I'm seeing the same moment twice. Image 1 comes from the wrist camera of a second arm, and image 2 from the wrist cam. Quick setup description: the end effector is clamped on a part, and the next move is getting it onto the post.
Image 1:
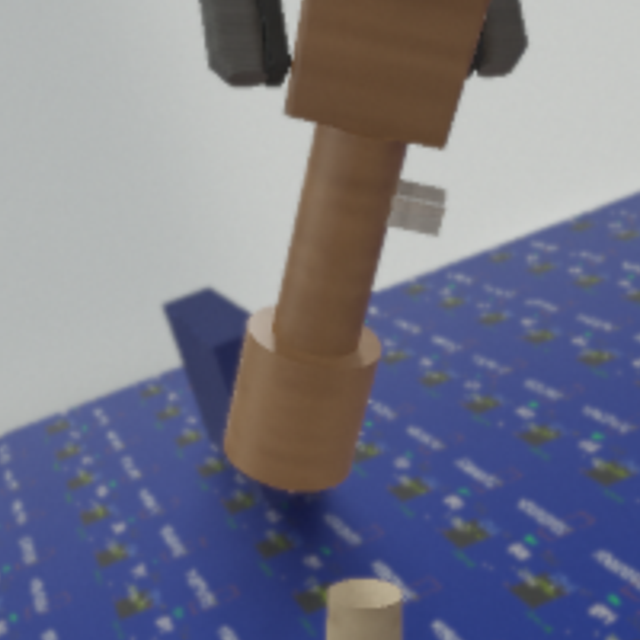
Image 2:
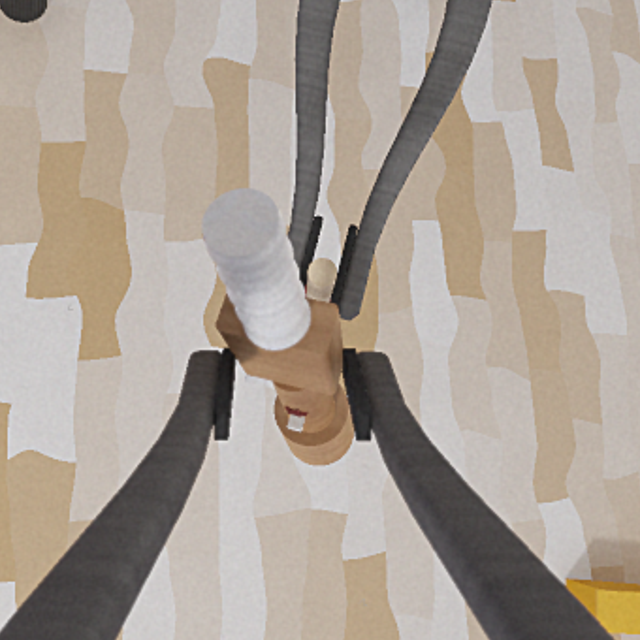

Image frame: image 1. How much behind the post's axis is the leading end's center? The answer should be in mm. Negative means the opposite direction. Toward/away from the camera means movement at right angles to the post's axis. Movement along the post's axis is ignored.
33

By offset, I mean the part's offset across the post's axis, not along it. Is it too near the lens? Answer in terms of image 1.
No

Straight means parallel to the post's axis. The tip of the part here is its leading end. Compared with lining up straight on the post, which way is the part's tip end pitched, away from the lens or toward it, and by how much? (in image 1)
Away from the lens, 14°

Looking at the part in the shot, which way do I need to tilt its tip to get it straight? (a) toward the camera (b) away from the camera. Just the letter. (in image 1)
a

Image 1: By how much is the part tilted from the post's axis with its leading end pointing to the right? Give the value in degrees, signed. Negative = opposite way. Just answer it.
-12
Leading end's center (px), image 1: (287, 456)
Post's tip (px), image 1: (364, 593)
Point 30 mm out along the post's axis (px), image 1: (369, 249)
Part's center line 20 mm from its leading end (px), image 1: (324, 294)
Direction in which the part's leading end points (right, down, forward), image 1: [-0.21, 0.86, 0.46]
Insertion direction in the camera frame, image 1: [-0.01, 0.97, 0.24]
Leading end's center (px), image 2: (319, 430)
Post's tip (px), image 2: (322, 272)
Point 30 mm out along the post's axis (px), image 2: (327, 242)
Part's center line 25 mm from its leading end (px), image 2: (304, 391)
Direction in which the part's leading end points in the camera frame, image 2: [0.15, 0.54, 0.83]
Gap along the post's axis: 2 mm
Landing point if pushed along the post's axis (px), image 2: (319, 430)
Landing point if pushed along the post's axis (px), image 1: (287, 476)

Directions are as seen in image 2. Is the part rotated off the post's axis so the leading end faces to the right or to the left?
Right

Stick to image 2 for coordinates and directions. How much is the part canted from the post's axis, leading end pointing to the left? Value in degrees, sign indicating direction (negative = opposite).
-8
